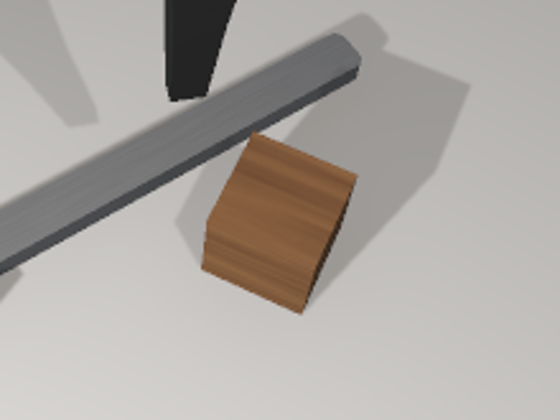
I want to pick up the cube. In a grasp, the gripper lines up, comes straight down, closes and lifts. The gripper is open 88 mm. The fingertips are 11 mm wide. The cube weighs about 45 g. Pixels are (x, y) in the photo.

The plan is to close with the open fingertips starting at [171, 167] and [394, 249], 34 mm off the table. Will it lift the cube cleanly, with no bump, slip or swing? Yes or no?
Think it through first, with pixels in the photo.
Way in: clear.
The fingers overlap it by 8 mm from their tips.
Width at the pads: 42 mm
Once gripped, the pads press on it head-on.
Weight: about 45 g
Center of mass: [277, 223], 0 mm horizontally from the middle of where it's gripped
The pads can hold that.
Answer: Yes
